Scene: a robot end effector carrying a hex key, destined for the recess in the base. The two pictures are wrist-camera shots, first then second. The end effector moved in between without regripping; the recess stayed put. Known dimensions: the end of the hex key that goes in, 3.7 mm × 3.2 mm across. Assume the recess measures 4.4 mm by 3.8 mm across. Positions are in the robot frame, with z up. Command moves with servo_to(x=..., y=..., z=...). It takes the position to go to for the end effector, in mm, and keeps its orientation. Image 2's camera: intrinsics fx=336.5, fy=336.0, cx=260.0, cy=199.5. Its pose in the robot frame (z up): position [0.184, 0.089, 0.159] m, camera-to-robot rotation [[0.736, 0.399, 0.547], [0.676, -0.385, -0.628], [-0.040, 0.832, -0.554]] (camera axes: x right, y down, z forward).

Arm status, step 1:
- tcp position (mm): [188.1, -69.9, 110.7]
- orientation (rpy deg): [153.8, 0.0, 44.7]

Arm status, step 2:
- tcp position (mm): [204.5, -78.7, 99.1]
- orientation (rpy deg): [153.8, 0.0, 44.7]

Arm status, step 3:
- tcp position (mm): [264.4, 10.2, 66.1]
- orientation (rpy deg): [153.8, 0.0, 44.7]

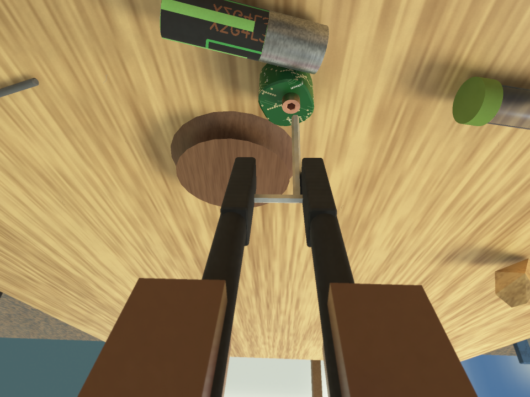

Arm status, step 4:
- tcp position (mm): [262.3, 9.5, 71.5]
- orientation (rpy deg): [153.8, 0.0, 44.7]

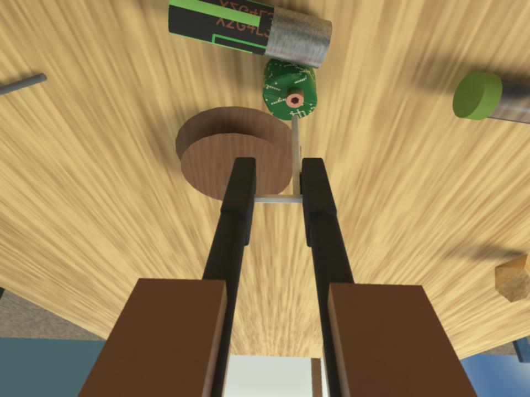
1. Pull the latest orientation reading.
[153.8, 0.0, 44.7]
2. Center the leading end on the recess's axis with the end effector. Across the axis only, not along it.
servo_to(x=262.3, y=9.5, z=71.5)
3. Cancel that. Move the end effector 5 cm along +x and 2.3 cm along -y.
servo_to(x=312.3, y=-13.5, z=71.5)
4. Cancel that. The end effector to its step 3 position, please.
servo_to(x=264.4, y=10.2, z=66.1)
